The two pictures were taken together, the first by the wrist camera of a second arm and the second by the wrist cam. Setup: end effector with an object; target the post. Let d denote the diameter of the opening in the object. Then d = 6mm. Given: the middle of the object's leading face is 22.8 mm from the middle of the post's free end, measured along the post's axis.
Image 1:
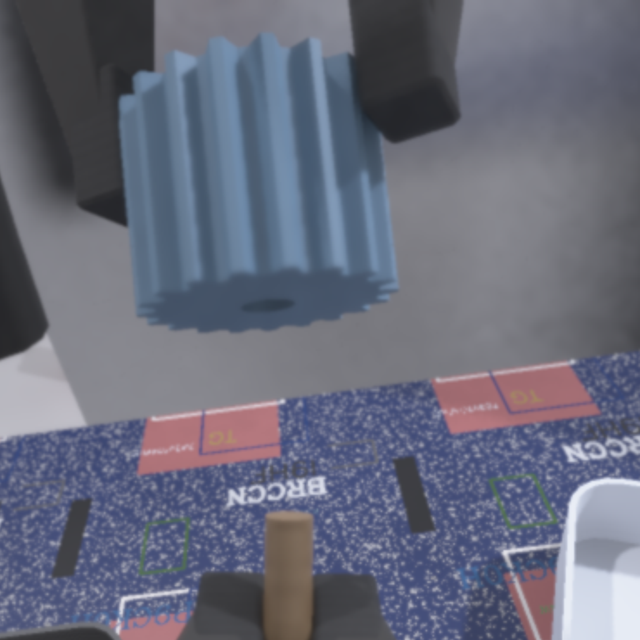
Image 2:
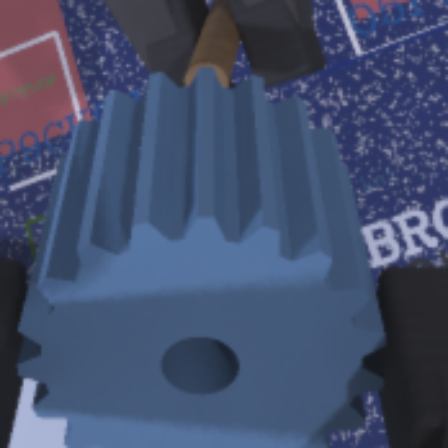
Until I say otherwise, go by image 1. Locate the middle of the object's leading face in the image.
(268, 305)

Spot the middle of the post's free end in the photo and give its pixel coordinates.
(289, 515)

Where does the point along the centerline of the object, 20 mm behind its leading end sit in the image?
(250, 129)

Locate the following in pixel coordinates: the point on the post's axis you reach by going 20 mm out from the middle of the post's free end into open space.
(292, 331)

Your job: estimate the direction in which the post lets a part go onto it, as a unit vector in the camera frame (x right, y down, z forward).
[-0.01, 1.00, 0.04]

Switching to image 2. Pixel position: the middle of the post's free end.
(206, 82)

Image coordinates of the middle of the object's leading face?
(201, 195)

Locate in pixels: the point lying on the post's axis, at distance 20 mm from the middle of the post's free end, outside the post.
(176, 175)

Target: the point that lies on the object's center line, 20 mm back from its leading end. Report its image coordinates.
(200, 350)

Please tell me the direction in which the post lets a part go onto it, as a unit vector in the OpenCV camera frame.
[0.18, -0.41, 0.90]

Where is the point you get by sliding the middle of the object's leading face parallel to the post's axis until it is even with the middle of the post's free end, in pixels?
(231, 85)

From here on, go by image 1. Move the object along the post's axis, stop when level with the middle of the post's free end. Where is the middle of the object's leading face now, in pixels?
(265, 512)
